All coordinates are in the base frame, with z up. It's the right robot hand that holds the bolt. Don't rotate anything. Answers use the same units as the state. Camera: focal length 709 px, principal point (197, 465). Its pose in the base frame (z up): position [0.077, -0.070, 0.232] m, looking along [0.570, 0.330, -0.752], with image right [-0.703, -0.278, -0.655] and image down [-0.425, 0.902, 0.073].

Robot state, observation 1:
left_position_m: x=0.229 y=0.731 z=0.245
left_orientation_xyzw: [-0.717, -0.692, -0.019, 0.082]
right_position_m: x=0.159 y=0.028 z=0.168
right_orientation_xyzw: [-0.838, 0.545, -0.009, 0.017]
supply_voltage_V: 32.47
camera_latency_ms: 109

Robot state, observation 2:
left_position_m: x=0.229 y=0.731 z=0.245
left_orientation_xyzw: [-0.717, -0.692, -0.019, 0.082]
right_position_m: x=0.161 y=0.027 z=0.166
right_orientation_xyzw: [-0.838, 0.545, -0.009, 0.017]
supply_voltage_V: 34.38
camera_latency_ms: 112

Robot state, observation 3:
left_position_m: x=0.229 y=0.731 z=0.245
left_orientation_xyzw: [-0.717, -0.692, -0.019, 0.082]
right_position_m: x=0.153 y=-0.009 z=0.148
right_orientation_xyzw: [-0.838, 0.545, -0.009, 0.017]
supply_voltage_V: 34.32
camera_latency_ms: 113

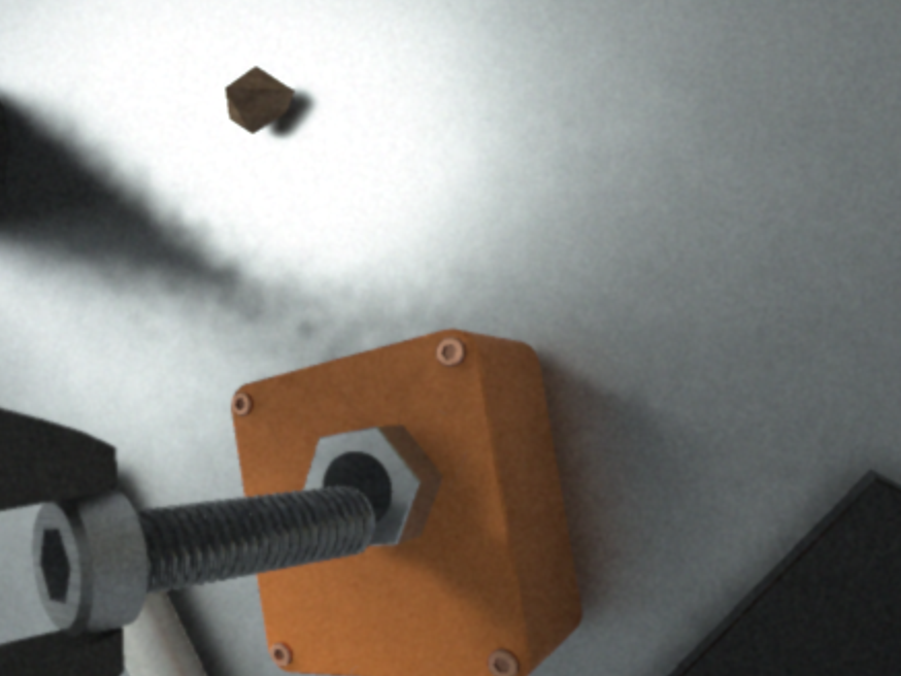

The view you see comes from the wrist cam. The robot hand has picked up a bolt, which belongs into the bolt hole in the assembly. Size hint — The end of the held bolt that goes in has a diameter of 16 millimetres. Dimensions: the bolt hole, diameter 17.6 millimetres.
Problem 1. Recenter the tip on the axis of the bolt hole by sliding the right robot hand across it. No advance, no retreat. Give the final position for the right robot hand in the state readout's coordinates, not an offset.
x=0.156 y=-0.015 z=0.148
